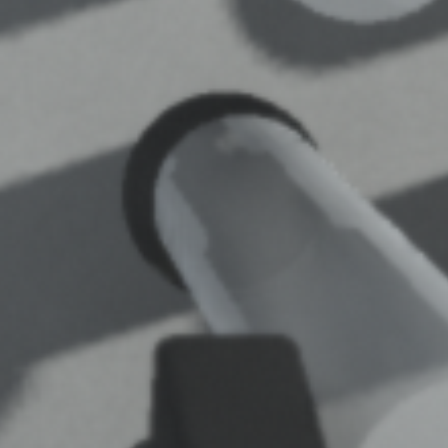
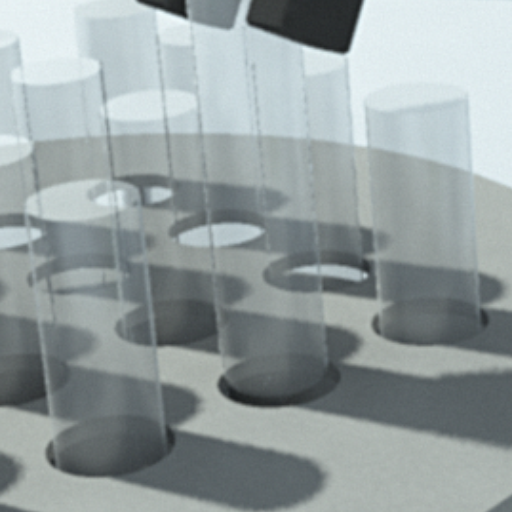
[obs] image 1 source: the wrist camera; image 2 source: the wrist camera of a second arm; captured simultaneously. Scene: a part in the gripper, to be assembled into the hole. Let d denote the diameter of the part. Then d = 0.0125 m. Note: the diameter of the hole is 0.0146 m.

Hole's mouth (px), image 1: (226, 195)
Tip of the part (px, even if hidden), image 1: (241, 201)
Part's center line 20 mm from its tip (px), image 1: (308, 288)
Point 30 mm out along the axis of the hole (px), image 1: (331, 336)
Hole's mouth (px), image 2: (278, 379)
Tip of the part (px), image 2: (275, 375)
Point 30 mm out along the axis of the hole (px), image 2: (258, 138)
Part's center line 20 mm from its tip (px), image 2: (261, 217)
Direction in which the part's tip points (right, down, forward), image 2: [0.09, 0.96, 0.28]
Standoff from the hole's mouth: 0 mm
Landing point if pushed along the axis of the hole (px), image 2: (275, 376)
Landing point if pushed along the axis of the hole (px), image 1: (240, 201)
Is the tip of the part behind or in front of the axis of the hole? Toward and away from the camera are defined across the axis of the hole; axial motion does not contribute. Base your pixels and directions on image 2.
Behind
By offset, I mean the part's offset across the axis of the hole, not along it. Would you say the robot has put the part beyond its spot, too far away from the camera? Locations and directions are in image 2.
Yes
